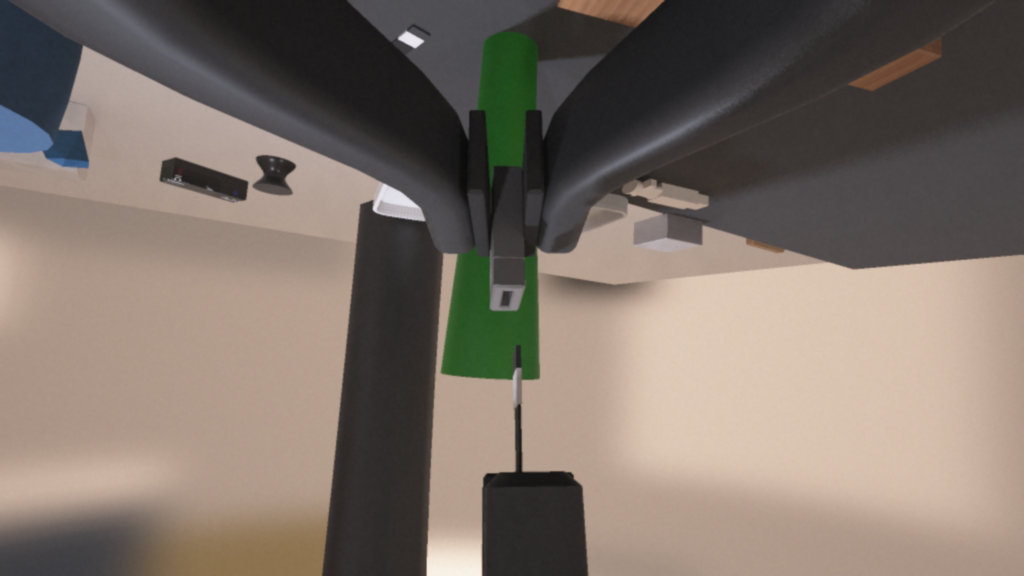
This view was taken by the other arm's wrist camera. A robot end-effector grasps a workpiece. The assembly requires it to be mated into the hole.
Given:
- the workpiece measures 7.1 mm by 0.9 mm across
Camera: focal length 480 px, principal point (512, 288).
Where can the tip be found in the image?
(516, 350)
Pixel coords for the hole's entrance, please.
(506, 299)
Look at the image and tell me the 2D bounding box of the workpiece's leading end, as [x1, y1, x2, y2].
[512, 345, 520, 355]
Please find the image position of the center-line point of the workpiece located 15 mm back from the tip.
(518, 437)
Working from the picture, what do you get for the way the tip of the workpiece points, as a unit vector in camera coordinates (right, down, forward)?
[-0.01, -0.92, 0.38]
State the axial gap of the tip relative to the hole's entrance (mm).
7 mm
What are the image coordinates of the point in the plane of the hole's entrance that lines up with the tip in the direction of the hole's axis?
(515, 313)
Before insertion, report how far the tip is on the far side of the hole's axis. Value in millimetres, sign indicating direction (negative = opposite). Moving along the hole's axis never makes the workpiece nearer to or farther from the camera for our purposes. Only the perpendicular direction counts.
7
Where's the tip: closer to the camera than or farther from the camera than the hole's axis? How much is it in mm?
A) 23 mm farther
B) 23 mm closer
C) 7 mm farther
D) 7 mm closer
C
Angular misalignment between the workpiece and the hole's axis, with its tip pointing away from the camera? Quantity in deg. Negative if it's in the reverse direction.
0
